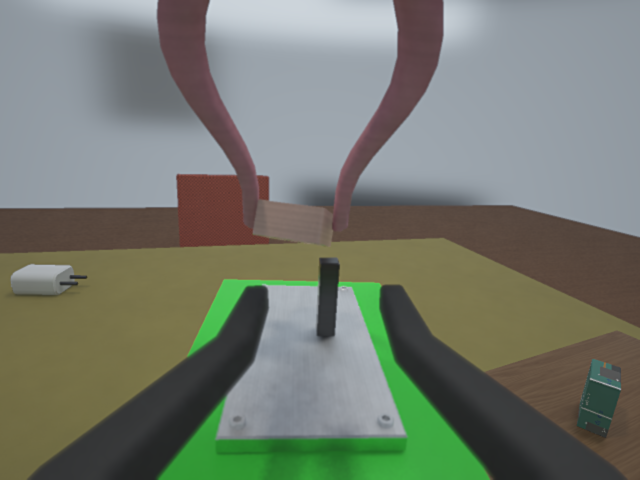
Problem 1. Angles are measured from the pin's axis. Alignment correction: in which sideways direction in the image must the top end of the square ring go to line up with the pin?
Left

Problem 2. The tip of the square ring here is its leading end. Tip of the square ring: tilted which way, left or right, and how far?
6° to the left

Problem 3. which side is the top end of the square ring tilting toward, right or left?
right

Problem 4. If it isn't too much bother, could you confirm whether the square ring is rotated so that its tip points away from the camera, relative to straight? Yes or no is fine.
No

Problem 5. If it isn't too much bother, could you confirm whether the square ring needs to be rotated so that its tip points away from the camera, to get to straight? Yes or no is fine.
Yes

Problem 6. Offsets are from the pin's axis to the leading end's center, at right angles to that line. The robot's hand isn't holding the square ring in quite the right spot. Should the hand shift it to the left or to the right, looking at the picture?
It should shift it to the right.

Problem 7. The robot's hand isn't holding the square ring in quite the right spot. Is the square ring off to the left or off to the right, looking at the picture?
It's off to the left.
